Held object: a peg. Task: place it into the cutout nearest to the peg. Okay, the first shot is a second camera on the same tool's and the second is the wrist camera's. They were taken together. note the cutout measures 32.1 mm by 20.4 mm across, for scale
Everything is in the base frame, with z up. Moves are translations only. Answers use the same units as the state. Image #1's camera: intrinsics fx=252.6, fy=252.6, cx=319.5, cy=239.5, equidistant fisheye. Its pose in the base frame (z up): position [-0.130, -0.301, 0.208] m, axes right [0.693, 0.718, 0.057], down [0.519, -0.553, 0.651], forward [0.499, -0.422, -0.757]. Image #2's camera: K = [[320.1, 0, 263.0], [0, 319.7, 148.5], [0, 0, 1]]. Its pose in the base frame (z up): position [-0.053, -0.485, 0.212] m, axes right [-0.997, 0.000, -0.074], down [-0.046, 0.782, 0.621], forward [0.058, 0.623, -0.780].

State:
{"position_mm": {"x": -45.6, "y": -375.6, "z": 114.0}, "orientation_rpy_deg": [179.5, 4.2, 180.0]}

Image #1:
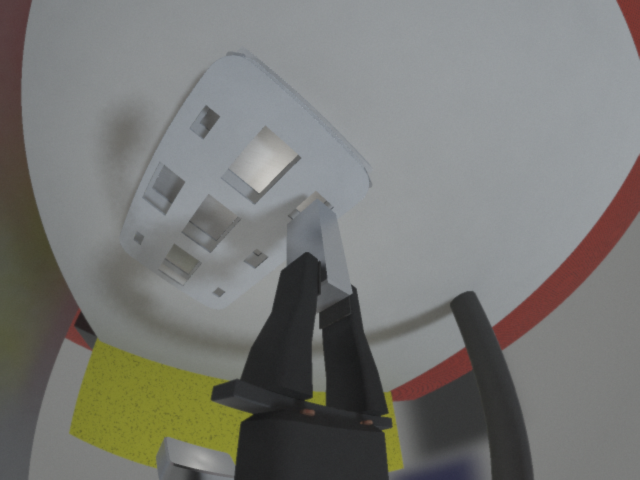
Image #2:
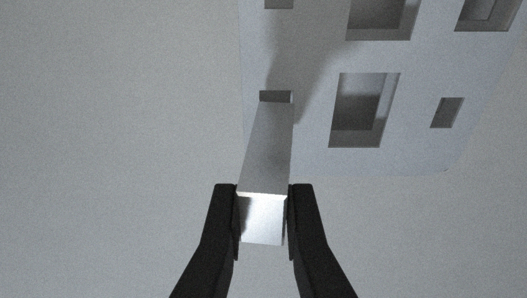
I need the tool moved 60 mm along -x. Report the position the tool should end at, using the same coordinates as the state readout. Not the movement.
{"x": -105.6, "y": -375.6, "z": 114.0}

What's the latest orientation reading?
[179.5, 4.2, 180.0]
